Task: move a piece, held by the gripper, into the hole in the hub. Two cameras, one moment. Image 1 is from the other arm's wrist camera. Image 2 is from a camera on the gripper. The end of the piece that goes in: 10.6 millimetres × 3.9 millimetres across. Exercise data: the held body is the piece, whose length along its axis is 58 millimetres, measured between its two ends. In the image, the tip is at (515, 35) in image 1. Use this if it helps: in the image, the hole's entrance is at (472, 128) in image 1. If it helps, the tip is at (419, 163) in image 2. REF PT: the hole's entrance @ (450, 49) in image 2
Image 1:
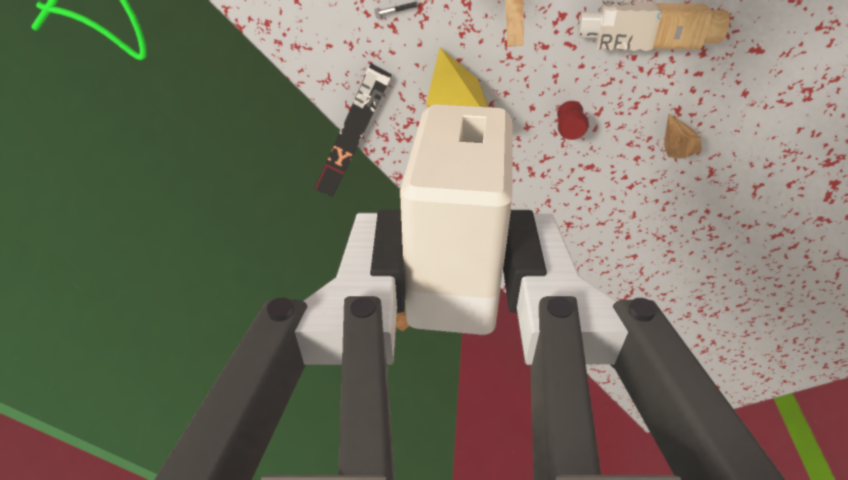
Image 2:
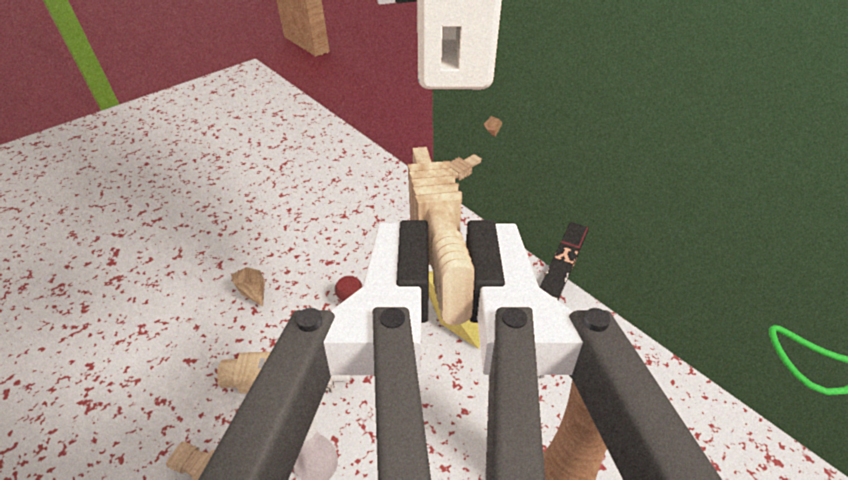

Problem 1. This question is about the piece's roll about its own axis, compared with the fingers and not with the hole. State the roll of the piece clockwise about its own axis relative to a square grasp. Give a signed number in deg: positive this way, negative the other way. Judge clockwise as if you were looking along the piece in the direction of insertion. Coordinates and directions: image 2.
-1
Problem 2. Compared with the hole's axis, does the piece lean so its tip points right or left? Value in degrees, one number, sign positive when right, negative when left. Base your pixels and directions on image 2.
-8
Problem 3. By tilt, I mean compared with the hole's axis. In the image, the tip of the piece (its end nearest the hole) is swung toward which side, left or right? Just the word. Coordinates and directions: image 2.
left
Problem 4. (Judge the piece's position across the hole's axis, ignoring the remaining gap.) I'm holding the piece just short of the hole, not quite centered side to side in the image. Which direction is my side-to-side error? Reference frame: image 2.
Leftward.
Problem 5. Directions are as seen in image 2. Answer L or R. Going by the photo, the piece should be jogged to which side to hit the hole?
R
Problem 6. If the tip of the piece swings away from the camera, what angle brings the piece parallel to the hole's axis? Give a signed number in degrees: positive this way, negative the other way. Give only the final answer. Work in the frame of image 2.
-9
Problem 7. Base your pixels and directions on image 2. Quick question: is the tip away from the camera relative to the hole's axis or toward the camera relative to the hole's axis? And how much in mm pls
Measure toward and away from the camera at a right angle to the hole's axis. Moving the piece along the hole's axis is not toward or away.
Away, 29.2 mm
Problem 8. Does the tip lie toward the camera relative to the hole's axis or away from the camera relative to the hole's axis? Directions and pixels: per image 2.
Away
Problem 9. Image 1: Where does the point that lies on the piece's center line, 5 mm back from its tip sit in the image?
(514, 15)
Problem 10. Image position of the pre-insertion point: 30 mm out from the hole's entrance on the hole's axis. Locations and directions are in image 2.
(455, 110)
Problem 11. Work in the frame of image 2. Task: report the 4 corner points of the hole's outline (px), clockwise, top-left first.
(442, 26), (460, 26), (458, 69), (440, 69)
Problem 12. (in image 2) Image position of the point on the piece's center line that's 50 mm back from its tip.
(450, 272)
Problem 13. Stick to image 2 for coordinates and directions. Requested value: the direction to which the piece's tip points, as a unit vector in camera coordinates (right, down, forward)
[-0.15, -0.60, 0.79]
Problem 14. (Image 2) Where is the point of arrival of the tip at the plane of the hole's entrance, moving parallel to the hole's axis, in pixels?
(420, 143)
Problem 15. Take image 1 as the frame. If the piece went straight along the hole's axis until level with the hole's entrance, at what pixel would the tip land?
(511, 75)
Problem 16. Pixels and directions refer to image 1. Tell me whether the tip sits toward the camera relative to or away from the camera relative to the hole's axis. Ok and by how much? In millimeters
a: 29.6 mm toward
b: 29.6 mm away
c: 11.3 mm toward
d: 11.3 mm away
b
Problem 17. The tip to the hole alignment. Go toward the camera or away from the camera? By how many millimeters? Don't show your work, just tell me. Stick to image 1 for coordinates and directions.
Toward, 29.6 mm
